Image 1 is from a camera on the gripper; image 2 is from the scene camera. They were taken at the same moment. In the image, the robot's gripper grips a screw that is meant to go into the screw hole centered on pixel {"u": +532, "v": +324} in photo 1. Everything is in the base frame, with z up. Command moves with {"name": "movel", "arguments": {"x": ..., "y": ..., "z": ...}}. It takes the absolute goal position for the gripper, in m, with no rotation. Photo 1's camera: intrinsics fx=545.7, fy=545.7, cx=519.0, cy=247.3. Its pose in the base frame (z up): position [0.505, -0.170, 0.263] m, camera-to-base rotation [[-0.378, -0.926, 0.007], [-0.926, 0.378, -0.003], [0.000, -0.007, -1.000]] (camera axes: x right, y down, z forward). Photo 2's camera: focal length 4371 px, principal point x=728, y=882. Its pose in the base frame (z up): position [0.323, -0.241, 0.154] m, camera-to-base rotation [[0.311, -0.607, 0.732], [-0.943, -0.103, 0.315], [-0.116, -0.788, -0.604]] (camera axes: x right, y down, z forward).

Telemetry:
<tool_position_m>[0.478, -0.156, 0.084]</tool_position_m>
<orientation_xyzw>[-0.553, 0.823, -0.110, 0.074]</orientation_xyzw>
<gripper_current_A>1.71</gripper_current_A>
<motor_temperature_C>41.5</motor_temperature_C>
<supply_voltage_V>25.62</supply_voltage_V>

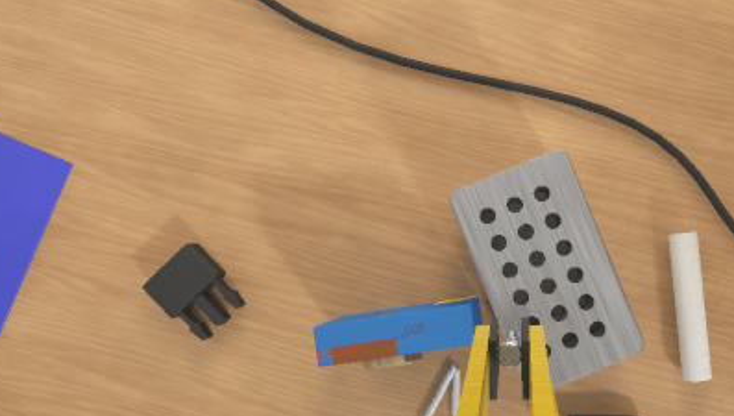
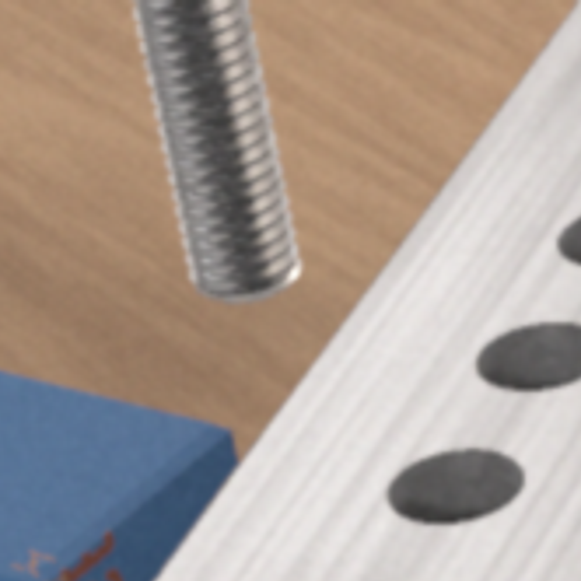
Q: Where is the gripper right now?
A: [0.478, -0.156, 0.084]
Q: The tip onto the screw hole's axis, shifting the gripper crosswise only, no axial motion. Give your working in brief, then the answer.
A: Now at [0.478, -0.156, 0.084]
Move by [0.000, -0.008, 0.000]
x: 0.478 + 0.000 = 0.478
y: -0.156 - 0.008 = -0.164
z: 0.084 + 0.000 = 0.084
Final answer: {"name": "movel", "arguments": {"x": 0.478, "y": -0.164, "z": 0.084}}
